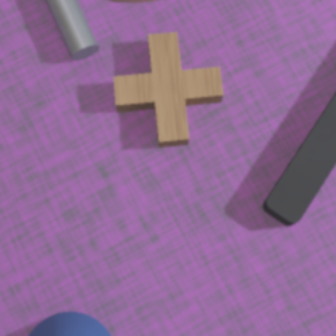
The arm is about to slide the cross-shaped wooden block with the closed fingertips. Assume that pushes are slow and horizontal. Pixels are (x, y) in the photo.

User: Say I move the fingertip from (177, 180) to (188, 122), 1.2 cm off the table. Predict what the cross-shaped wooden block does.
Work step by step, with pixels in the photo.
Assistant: In the photo, it goes mostly up.
The center of mass is at (168, 89).
The push's line passes right of the center of mass.
Pushing up, right of the center of mass, turns it counterclockwise.
Answer: It slides, and turns counterclockwise by about 10° (seen from above).
